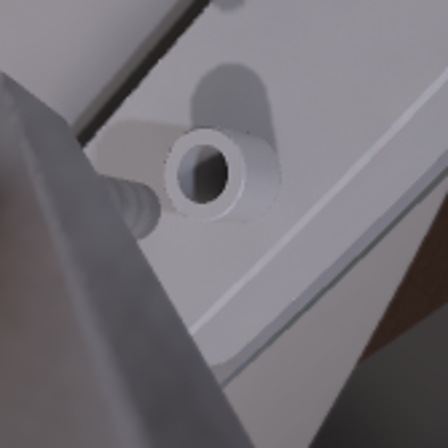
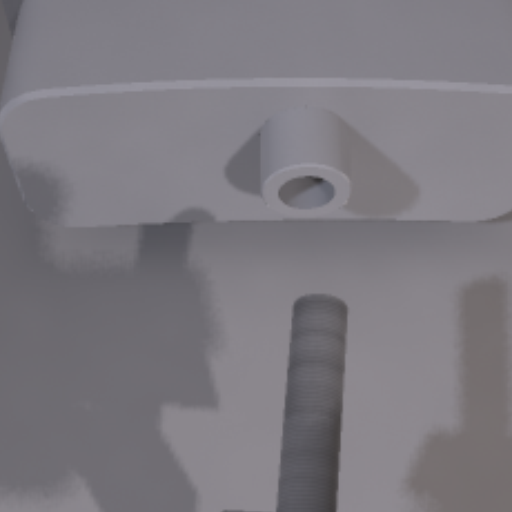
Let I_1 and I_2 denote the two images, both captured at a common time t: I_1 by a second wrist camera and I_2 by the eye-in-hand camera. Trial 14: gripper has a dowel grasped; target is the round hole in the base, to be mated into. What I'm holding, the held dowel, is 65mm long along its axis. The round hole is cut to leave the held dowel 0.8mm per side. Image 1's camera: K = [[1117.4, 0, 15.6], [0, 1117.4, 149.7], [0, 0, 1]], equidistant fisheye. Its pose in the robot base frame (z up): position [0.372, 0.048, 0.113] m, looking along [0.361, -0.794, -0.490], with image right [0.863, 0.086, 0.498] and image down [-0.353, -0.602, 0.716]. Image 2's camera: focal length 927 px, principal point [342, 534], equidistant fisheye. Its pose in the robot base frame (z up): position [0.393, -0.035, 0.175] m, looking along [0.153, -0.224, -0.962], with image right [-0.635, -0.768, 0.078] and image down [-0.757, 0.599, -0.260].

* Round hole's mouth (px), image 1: [202, 173]
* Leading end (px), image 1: [134, 211]
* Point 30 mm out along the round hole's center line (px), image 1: [100, 162]
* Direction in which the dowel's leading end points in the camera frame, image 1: [0.56, 0.13, 0.82]
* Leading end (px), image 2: [320, 308]
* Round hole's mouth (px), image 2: [306, 193]
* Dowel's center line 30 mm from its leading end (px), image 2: [307, 488]
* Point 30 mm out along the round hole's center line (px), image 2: [313, 340]
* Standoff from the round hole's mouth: 29.1 mm
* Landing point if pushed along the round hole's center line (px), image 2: [313, 161]
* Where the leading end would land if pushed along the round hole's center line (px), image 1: [231, 216]

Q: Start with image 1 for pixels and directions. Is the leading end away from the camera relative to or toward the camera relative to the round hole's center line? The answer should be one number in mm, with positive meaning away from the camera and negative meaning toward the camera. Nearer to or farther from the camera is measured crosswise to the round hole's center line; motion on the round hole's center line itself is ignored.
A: -6.3

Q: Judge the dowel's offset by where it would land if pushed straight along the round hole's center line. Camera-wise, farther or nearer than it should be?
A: Nearer

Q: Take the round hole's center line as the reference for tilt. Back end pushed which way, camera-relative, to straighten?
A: Away from the camera.

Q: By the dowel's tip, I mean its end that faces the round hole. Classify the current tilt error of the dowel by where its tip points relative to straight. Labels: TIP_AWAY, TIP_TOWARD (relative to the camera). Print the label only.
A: TIP_AWAY

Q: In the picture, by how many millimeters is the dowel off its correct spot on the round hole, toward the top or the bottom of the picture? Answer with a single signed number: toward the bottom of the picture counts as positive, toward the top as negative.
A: +6.8 mm
